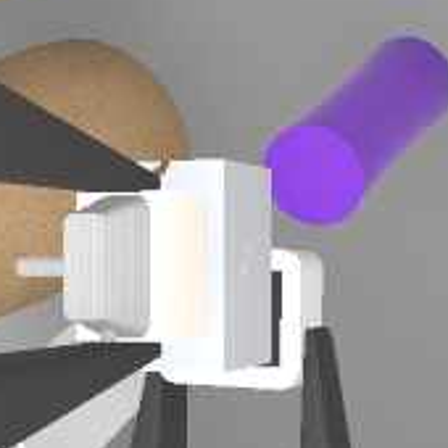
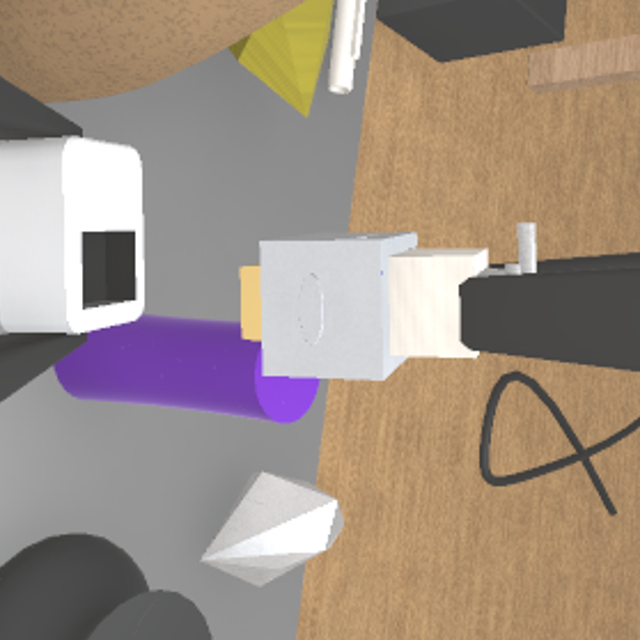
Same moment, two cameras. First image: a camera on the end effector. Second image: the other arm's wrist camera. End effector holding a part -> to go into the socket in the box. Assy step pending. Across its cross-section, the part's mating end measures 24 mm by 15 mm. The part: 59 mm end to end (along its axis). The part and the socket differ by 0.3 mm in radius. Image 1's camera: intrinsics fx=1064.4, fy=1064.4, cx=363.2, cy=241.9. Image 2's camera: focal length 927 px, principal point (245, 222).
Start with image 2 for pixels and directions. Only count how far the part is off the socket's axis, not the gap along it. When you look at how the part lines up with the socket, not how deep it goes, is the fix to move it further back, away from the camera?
No

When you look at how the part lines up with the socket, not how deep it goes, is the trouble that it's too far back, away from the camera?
Yes

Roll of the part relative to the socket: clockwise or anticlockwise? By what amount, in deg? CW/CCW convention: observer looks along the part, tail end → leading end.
Anticlockwise, 1°

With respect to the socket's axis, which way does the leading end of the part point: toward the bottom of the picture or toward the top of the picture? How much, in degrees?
Up, 1°
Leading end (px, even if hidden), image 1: (230, 265)
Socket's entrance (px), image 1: (252, 317)
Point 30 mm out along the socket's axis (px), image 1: (197, 323)
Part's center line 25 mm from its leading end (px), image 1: (178, 266)
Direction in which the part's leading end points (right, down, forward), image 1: [0.31, 0.02, 0.95]
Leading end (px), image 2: (258, 297)
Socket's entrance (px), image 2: (110, 267)
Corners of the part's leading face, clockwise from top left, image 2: (240, 267), (274, 260), (275, 323), (241, 337)
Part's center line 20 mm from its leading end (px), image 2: (349, 298)
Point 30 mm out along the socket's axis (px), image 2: (244, 266)
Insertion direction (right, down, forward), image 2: [-0.95, 0.03, 0.32]
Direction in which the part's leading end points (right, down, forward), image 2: [-0.94, 0.02, 0.33]
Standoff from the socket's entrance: 0.029 m
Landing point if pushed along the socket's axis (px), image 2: (138, 297)
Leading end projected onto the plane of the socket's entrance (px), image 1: (280, 266)
